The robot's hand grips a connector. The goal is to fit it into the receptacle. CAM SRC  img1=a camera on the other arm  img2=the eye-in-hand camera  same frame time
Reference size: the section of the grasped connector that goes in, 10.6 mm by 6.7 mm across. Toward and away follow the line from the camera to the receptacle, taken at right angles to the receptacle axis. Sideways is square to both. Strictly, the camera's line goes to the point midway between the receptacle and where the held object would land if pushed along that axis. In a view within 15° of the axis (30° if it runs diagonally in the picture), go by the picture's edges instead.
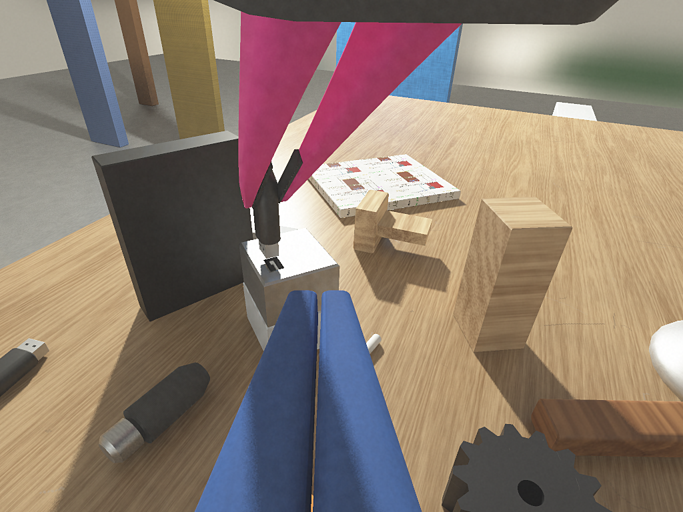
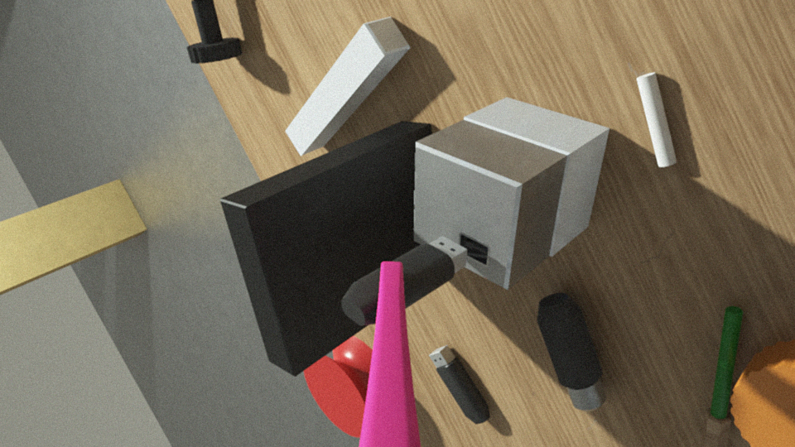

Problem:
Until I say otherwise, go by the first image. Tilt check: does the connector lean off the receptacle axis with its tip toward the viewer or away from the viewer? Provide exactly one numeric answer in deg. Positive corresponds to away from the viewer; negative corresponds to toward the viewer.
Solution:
-3

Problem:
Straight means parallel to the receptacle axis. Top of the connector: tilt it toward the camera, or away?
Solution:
Toward

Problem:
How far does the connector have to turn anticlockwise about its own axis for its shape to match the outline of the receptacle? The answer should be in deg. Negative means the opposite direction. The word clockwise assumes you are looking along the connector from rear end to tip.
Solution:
0

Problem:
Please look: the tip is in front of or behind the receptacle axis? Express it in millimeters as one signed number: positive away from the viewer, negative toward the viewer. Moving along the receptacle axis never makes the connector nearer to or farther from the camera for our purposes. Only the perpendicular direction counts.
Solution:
4.1

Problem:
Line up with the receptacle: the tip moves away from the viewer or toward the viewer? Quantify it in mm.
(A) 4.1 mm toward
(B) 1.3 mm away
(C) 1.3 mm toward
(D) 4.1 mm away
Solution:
A

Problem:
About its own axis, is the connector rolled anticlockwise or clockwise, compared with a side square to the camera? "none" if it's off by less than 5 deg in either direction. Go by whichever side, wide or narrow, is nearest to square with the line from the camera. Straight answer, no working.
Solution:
anticlockwise

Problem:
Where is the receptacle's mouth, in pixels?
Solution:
(273, 264)

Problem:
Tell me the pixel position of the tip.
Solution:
(269, 252)

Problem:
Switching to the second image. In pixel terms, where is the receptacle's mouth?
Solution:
(473, 249)

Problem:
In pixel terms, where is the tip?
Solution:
(454, 250)

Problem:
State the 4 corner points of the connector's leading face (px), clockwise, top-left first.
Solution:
(442, 235), (467, 249), (466, 266), (441, 252)

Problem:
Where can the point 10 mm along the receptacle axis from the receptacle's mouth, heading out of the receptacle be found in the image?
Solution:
(454, 262)

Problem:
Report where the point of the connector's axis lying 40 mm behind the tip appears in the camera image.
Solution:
(362, 306)

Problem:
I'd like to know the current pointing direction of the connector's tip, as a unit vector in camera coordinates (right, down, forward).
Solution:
[0.71, -0.37, 0.59]

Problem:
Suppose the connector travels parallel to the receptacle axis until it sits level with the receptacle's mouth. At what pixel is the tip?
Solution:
(462, 245)

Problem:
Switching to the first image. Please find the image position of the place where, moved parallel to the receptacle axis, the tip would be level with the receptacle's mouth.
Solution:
(269, 259)
